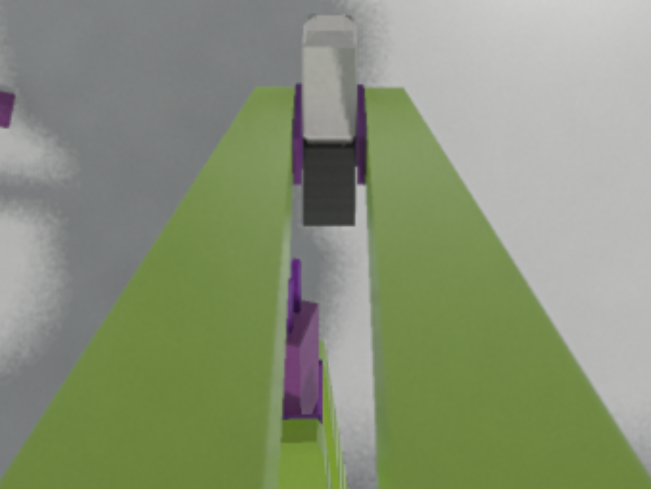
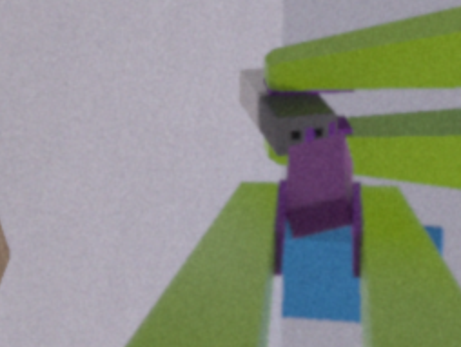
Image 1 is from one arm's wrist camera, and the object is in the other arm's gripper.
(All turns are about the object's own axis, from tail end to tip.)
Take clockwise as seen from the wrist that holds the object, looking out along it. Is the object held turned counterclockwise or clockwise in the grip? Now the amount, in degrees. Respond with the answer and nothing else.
17° counterclockwise

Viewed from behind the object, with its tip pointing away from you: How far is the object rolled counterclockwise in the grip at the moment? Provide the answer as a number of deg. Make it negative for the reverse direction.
+17

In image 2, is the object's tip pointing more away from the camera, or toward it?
away

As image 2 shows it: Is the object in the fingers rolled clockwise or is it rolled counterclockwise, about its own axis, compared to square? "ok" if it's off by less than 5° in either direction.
counterclockwise

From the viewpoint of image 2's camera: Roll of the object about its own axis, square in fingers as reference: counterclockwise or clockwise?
counterclockwise
